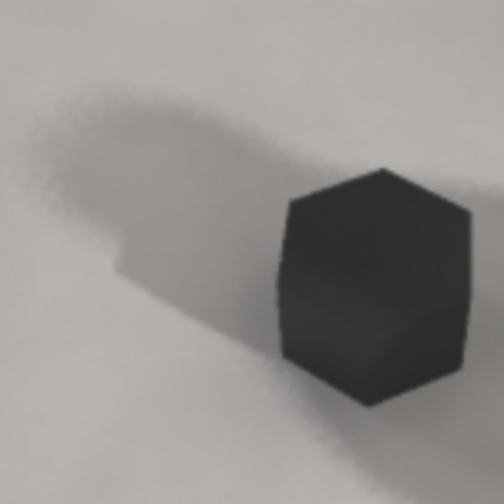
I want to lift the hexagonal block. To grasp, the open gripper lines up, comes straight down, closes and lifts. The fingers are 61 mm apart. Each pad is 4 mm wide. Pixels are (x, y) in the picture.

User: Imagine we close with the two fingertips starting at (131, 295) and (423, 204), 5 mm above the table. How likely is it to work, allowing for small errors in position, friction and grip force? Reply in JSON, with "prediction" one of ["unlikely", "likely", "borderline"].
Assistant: {"prediction": "borderline"}
